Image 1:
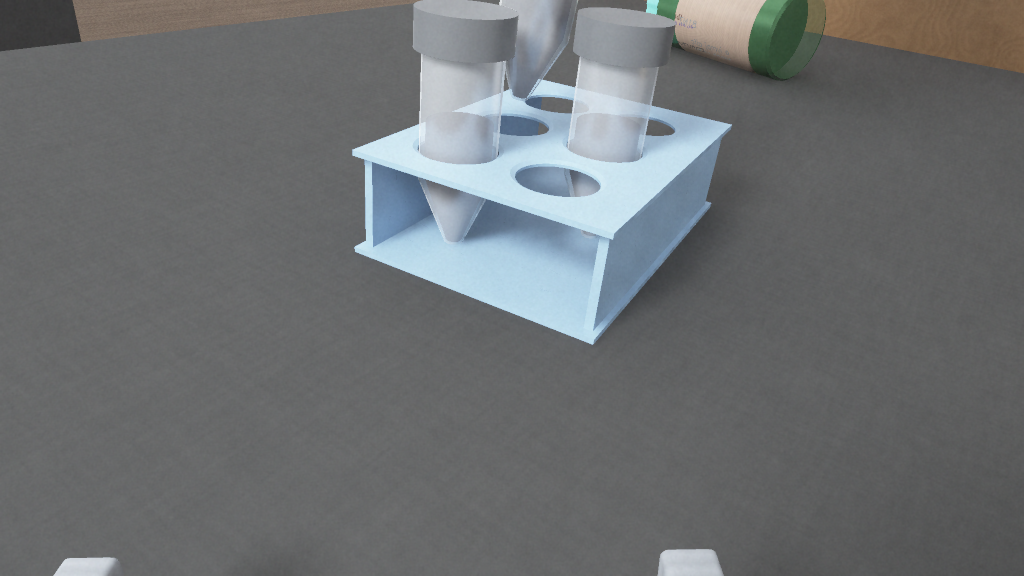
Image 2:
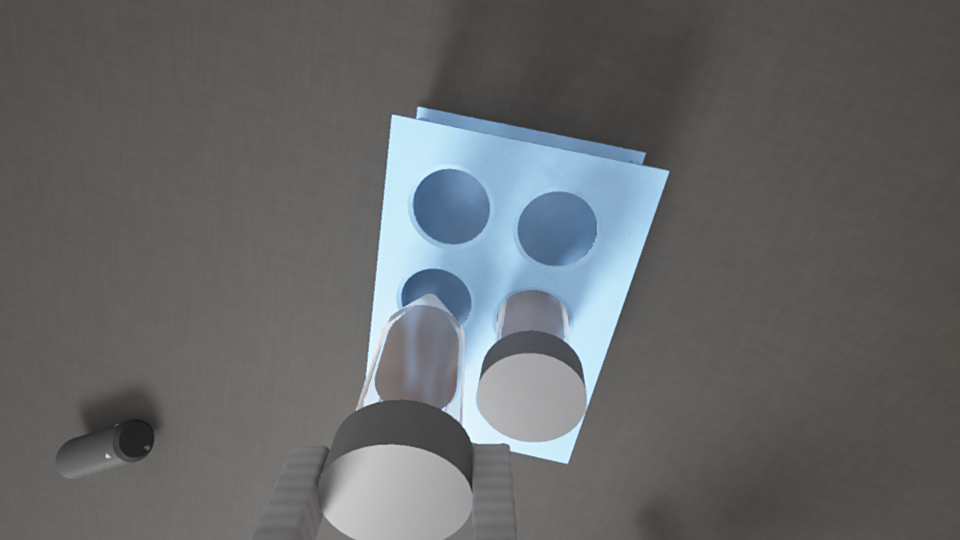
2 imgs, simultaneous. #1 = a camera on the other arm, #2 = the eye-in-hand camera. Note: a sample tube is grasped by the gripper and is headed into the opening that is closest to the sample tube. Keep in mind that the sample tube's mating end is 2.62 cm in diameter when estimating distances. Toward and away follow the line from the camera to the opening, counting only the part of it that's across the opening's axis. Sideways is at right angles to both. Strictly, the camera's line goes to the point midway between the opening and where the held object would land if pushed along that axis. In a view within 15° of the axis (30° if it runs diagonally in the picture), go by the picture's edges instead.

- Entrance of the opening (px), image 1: [513, 122]
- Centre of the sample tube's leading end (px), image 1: [519, 97]
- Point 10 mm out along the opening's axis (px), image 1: [516, 95]
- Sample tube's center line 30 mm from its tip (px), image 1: [536, 15]
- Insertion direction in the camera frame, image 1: [-0.09, 0.86, 0.51]
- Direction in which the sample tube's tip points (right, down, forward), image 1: [-0.18, 0.79, 0.59]
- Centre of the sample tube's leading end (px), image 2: [430, 301]
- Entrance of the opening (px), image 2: [435, 302]
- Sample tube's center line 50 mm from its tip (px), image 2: [412, 402]
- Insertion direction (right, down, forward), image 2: [0.11, -0.39, 0.92]
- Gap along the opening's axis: 8.3 mm
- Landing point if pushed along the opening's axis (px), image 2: [434, 291]
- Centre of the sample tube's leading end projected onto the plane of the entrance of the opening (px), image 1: [517, 118]

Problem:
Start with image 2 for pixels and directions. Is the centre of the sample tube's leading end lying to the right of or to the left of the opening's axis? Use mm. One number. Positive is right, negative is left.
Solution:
-1.9

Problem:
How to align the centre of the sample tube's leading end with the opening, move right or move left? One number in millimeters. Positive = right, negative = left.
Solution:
1.9

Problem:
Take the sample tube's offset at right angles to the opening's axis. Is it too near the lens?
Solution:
Yes

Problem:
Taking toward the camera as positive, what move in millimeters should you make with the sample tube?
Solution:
-4.2 mm

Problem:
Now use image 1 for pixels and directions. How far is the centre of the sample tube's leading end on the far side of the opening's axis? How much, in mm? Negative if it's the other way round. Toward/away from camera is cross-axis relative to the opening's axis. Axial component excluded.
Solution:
4.4
